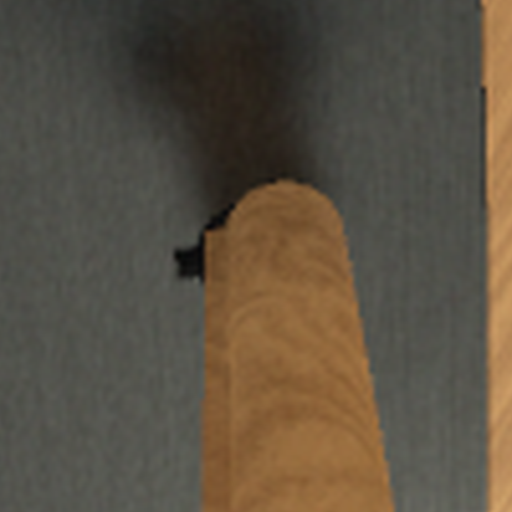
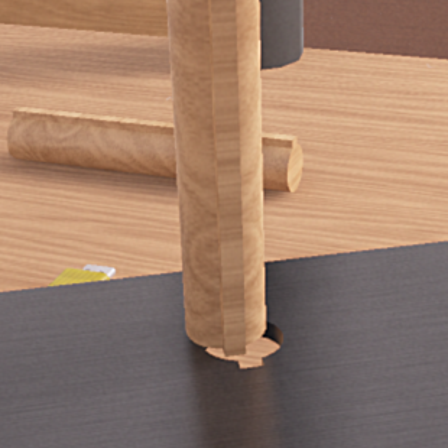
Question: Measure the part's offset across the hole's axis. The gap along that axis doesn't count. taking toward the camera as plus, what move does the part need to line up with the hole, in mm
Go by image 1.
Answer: -2.0 mm

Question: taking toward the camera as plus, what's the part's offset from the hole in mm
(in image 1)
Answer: +2.0 mm

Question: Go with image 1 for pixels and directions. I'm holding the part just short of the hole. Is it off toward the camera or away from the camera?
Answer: It's off toward the camera.

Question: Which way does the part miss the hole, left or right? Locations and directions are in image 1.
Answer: right

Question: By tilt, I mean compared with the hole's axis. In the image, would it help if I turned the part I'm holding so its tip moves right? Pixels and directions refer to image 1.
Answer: No

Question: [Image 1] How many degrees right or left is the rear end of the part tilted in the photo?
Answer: 2° left.

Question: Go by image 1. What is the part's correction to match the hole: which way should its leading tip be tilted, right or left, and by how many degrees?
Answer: Left, 2 degrees
